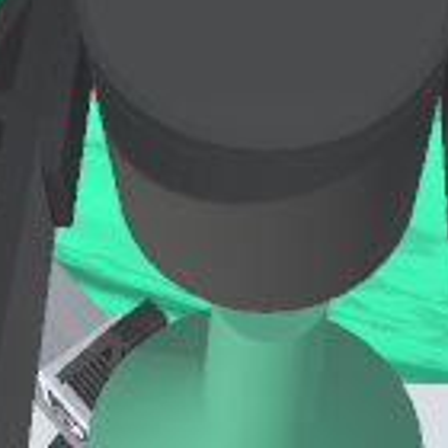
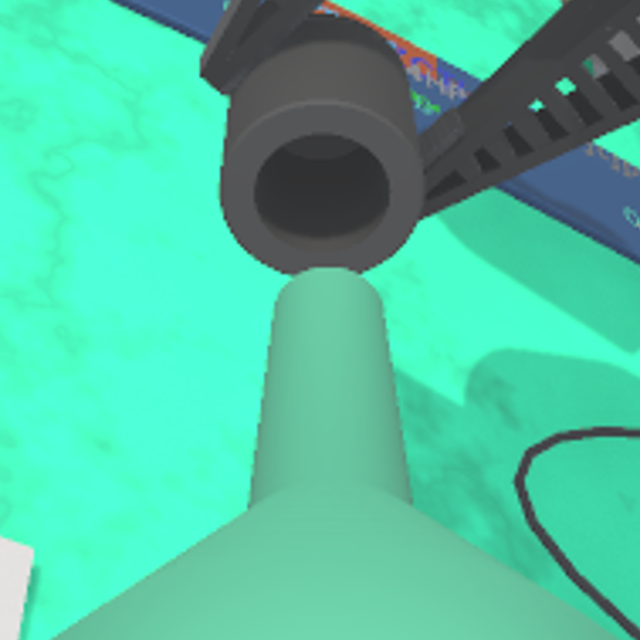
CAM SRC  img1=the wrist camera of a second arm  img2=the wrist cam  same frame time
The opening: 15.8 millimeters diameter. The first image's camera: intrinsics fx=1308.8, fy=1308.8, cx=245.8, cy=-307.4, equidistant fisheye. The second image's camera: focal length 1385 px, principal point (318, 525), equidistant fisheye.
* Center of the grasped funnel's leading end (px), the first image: (271, 289)
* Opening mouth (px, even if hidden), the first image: (267, 176)
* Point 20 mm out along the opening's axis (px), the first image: (267, 267)
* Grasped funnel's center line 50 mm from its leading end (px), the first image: (257, 427)
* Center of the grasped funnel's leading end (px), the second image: (328, 315)
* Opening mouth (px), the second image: (322, 194)
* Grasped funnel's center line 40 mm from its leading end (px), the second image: (331, 580)
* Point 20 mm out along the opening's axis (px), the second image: (324, 284)
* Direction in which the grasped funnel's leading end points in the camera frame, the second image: [0.00, -0.64, 0.77]
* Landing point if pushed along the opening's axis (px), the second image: (325, 196)
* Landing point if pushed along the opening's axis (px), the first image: (272, 177)
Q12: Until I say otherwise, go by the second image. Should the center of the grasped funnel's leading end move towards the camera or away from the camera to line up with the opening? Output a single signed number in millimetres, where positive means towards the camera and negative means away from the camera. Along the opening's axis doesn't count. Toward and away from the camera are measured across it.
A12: 0.2
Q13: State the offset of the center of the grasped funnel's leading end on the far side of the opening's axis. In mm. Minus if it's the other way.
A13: 0.2
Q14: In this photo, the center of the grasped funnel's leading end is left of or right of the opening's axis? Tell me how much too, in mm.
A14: Right, 0.4 mm
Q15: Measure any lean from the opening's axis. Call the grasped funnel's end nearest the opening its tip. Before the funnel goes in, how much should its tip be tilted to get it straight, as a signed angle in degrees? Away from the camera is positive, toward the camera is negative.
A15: -2.1°
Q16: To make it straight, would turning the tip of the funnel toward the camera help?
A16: Yes
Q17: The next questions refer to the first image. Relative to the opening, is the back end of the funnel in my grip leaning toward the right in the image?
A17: No
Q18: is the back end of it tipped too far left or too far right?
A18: left
